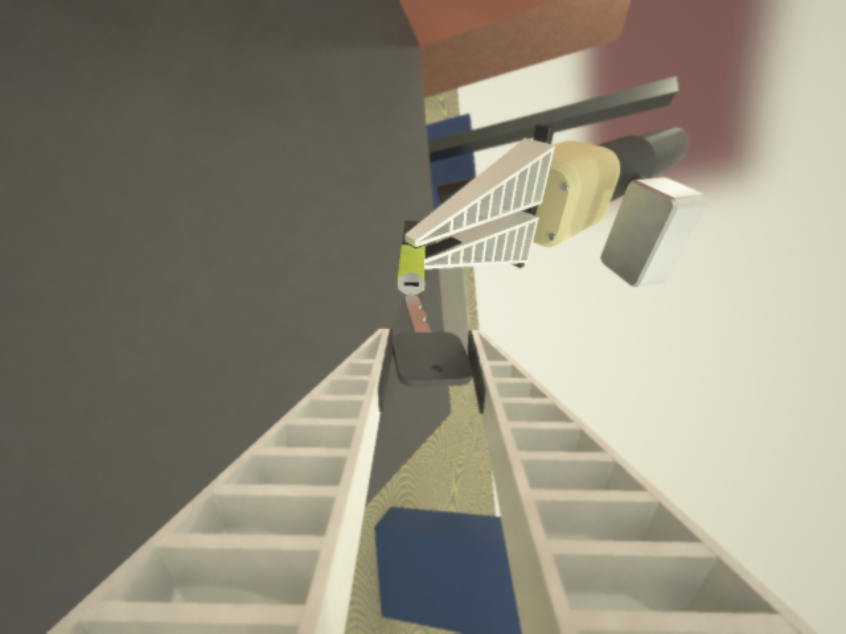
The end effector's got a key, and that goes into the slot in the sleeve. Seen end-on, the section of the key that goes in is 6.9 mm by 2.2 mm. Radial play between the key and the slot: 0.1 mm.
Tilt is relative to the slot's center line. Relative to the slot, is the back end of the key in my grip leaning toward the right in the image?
Yes
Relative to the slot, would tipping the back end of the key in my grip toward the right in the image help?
No
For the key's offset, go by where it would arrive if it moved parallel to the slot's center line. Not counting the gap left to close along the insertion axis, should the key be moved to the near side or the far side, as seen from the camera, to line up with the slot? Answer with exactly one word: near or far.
near
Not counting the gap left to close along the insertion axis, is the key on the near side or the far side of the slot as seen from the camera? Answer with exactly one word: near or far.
far
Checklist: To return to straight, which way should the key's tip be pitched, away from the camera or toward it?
The tip should be pitched 6° toward the camera.
